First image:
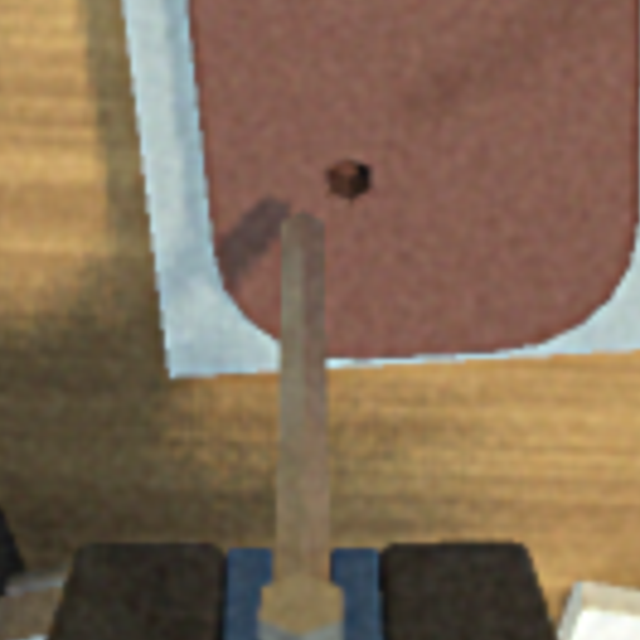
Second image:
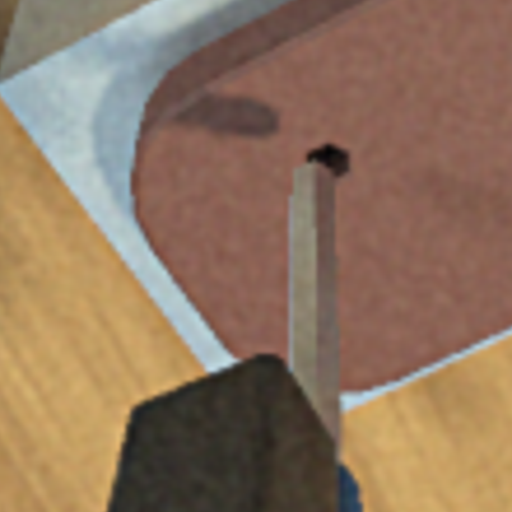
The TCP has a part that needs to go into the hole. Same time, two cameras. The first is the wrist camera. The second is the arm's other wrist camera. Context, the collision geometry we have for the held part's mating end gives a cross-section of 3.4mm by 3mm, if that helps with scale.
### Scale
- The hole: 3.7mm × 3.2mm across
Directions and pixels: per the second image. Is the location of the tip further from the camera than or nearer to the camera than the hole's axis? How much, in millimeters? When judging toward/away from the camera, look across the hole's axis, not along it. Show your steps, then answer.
The second image: tip at (312, 178), hole at (328, 165)
The first image: tip at (303, 230), hole at (349, 182)
Let g be the gap along the axis, d the offset away from the second image's camera, and s the offset to the right in the second image
s ≈ -1.2 mm
In the second image it looks 1.0 mm out along the axis: 0.51 g + 0.86 d + 0.01 s = 1.0
In the first image it looks -3.4 mm across the axis (right is positive): 0.89 d + 0.47 s = -3.4
Solving: g = 7.4 mm, d = -3.2 mm
Answer: 3.2 mm nearer

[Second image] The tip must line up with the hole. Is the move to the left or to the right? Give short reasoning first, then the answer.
Tip at (312, 178), hole at (328, 165)
Gap along the axis ≈ 7.3 mm
Pushed straight in, it lands at (312, 129)
Its miss has a component of 15.6 px to the left
Scale that way ≈ 12.85 px/mm
Offset = 15.6 / 12.85 = 1.2 mm
Answer: right
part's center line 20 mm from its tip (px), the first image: (302, 396)
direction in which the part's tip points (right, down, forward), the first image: [-0.01, -0.49, 0.87]
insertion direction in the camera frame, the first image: [-0.01, -0.49, 0.87]
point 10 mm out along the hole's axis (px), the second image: (330, 234)
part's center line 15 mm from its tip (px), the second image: (314, 294)
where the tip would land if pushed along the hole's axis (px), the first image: (303, 179)

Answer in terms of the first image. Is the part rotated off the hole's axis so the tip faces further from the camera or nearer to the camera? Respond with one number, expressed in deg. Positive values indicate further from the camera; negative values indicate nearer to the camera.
0
